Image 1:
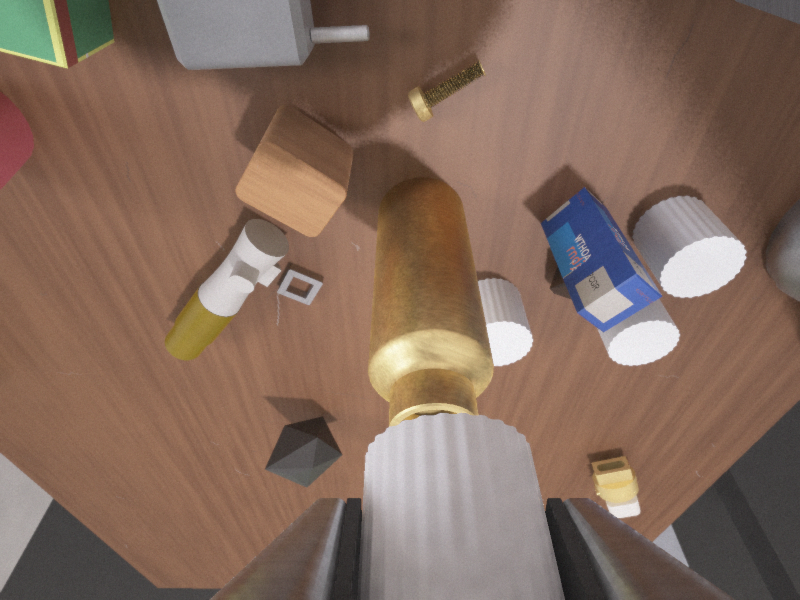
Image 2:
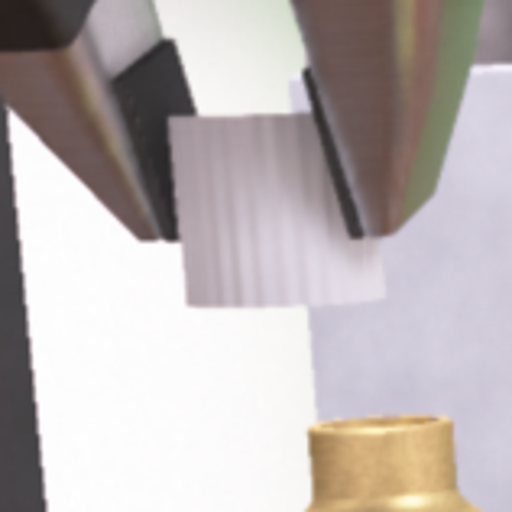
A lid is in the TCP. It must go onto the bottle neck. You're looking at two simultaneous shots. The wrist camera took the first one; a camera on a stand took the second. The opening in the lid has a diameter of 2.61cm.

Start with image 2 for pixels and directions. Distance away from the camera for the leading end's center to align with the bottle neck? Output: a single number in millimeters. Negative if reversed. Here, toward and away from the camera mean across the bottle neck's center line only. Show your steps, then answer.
Image 2: leading end at [285, 302], bottle neck at [379, 422]
Image 1: leading end at [447, 458], bottle neck at [434, 431]
Let g be the gap along the axis, d the offset away from image 2's camera, and s the offset to the right in image 2
s ≈ -13.6 mm
In image 2 it looks 20.1 mm out along the axis: 1.0 g + 0.09 d = 20.1
In image 1 it looks 2.2 mm across the axis (right is positive): 0.43 d - 0.9 s = 2.2
Solving: g = 22.2 mm, d = -23.3 mm
So: 23.3
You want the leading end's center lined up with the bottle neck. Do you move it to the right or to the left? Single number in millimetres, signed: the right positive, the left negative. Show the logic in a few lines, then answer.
Leading end at [285, 302], bottle neck at [379, 422]
Gap along the axis ≈ 22.3 mm
Pushed straight on, it lands at [297, 439]
Its miss has a component of 83.3 px to the left
Scale that way ≈ 6.12 px/mm
Offset = 83.3 / 6.12 = 13.6 mm
So: 13.6
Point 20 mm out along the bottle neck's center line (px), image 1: [439, 506]
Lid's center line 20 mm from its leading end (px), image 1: [456, 575]
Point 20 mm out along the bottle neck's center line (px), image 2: [370, 304]
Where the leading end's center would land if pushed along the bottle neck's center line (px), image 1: [439, 367]
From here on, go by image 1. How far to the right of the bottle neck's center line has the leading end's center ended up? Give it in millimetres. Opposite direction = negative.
2.5
